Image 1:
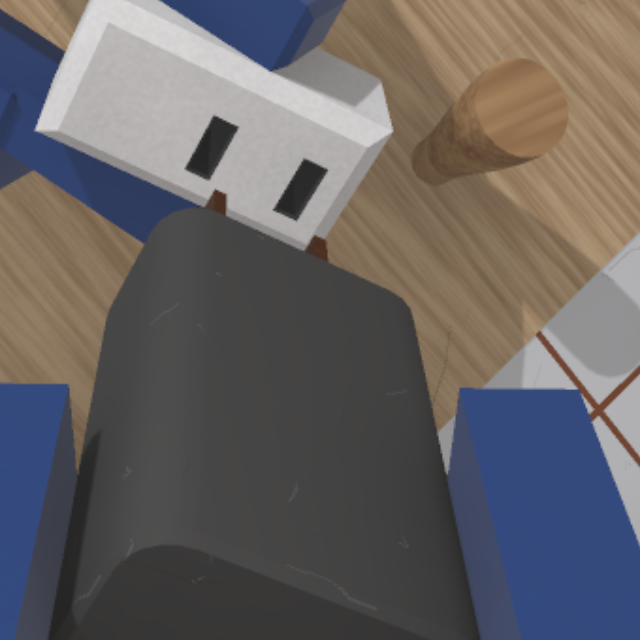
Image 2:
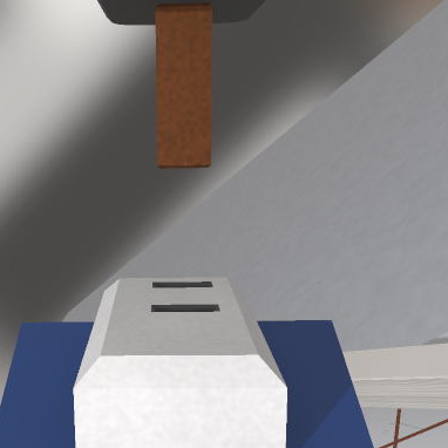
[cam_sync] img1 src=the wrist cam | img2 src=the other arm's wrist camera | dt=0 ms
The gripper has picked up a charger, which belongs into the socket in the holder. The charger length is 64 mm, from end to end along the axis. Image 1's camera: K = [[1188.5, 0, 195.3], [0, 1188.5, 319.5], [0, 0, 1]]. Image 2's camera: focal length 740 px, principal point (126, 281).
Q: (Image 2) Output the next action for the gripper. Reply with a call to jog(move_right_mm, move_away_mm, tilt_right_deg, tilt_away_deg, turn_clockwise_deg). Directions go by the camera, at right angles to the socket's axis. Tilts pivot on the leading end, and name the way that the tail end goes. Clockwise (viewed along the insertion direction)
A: jog(0.1, -0.1, 0, 0, 0)

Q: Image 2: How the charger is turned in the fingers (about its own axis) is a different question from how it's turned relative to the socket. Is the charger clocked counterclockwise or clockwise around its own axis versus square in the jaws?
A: Clockwise
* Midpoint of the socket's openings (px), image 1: (256, 169)
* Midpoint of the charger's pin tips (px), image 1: (258, 234)
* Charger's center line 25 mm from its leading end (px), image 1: (259, 360)
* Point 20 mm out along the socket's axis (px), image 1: (257, 248)
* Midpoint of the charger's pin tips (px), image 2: (182, 164)
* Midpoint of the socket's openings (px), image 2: (183, 295)
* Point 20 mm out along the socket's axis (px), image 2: (183, 140)
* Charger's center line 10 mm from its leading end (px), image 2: (182, 82)
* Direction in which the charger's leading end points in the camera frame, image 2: [0.02, 0.98, 0.22]
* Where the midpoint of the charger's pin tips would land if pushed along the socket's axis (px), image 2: (182, 295)
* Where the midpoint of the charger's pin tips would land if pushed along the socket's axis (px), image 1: (257, 169)
